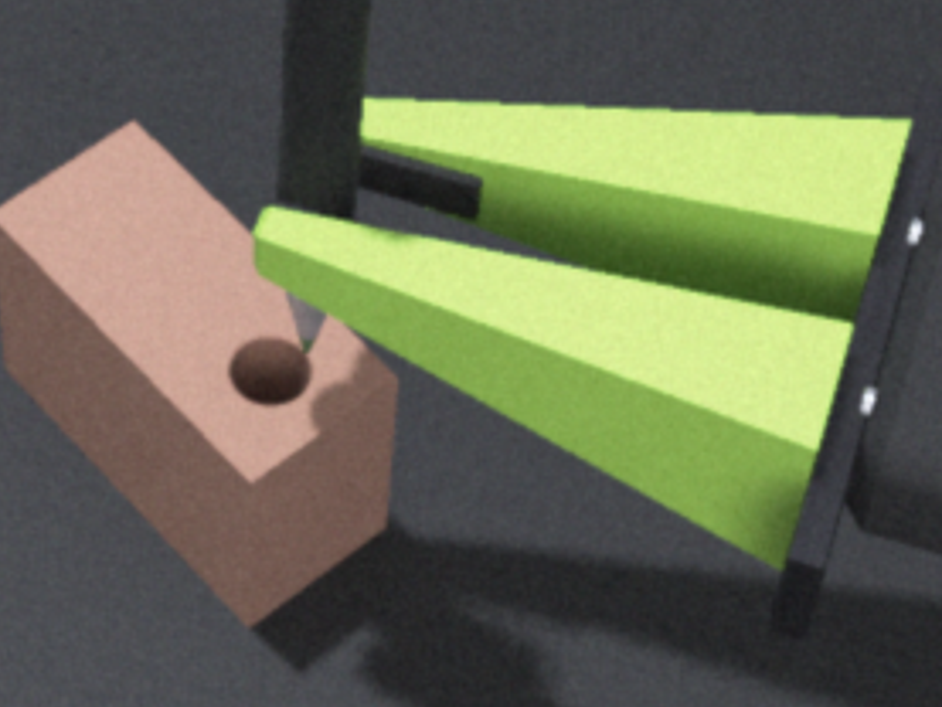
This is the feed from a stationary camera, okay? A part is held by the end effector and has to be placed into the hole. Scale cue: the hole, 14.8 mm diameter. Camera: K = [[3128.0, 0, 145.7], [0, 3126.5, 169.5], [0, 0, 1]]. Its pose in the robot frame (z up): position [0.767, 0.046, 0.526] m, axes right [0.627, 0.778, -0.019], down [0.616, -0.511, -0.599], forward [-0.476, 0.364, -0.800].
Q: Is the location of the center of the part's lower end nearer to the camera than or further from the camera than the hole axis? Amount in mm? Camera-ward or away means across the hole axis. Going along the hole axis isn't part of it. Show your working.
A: Bottom at (307, 350), hole at (270, 370)
Gap along the axis ≈ 12.1 mm
Pushed straight in, it lands at (305, 387)
Its miss has a component of 16.6 px nearer to the camera
Scale that way ≈ 4.67 px/mm
Offset = 16.6 / 4.67 = 3.6 mm
Answer: Nearer, 3.6 mm
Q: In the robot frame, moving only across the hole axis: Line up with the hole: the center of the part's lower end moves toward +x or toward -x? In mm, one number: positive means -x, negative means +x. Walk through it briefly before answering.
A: Move to the right ≈ -6.4 mm, along [0.67, 0.74, 0.00]
Move further from the camera ≈ 3.6 mm, along [-0.74, 0.67, 0.00]
x: -6.4 × 0.67 + 3.6 × -0.74 = -7.0 mm
Answer: +7.0
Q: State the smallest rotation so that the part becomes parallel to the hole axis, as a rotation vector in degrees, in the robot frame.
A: [2, 1, 0]
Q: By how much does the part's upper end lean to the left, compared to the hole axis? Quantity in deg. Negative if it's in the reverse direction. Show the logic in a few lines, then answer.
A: Bottom at (307, 350)
50 mm back along its center line: (317, 173)
If it were straight, that would be at (313, 181)
The difference has a component of 3.8 px to the right
At about 6.11 px/mm, that's 3.8 / 6.11 = 0.6 mm
Its upper end leans asin(0.6 / 50) = 1° that way, so its bottom points to the left
Answer: -1
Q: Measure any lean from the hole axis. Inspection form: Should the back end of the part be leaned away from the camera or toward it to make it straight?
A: The back end should be leaned 2° toward the camera.
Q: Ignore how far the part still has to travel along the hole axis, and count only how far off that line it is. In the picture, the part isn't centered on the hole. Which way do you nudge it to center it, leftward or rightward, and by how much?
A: Leftward, 6.4 mm
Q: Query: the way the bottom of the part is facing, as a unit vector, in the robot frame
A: [0.02, -0.03, -1.00]
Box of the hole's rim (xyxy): [229, 336, 311, 404]
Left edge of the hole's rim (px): (229, 368)
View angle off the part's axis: 36°
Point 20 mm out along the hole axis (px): (272, 307)
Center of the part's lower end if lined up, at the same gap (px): (271, 332)
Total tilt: 2°
